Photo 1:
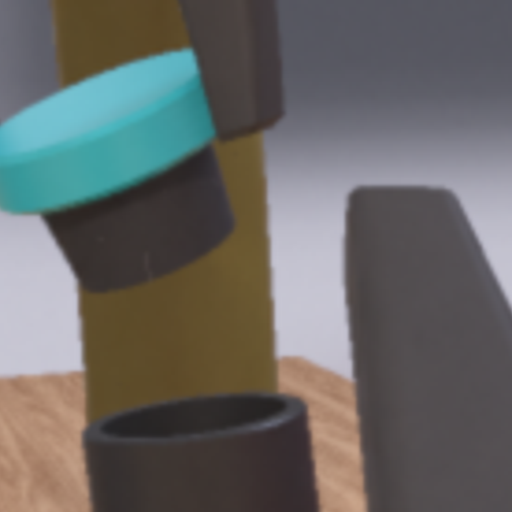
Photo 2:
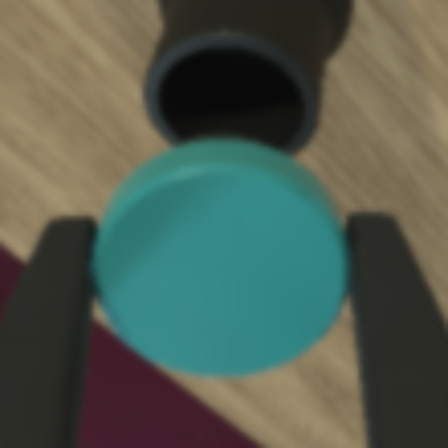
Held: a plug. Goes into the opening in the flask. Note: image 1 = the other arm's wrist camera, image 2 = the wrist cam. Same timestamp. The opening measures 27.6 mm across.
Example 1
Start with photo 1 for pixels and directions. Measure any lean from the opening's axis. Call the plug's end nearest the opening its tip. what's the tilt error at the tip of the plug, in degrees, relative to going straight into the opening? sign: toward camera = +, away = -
-10.5°
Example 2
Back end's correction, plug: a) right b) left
a
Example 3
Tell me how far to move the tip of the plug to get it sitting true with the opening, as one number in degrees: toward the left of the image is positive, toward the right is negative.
14.8°
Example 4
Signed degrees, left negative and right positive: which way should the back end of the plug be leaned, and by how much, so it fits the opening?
+14.8°
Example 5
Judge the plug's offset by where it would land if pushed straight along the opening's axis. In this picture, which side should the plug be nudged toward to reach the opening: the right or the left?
It should be nudged toward the right.
